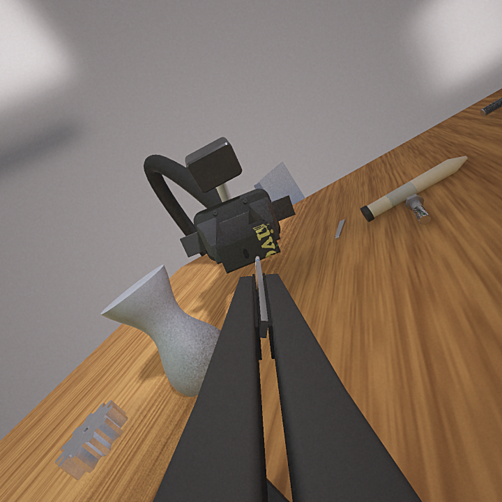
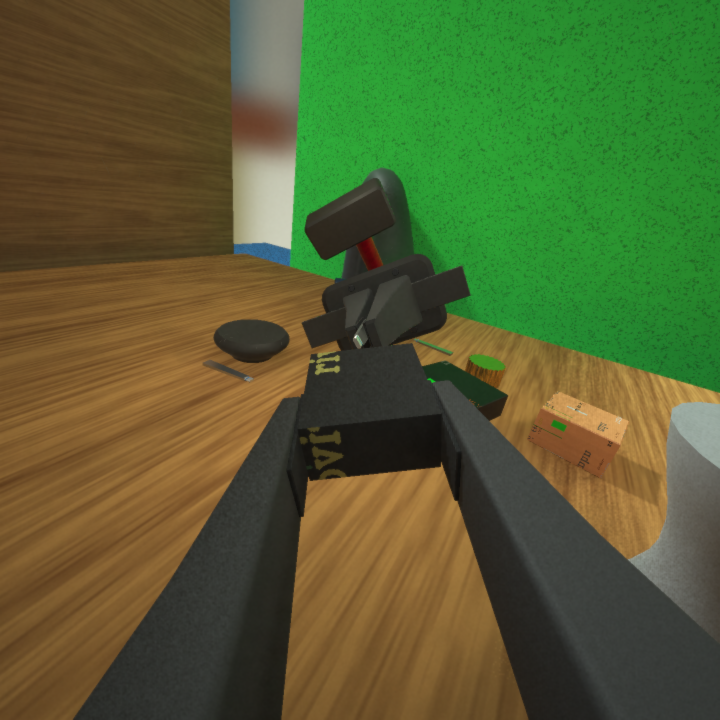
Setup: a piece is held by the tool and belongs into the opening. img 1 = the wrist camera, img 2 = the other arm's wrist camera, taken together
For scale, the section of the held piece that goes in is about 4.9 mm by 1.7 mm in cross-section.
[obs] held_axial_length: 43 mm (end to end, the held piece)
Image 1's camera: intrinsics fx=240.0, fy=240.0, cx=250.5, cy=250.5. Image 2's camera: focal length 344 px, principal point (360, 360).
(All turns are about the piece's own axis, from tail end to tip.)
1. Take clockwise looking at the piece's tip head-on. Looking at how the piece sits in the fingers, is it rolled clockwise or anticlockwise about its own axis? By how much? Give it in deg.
Anticlockwise, 9.1°
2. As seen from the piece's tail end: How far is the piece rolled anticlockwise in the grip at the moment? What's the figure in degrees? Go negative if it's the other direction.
-9.1
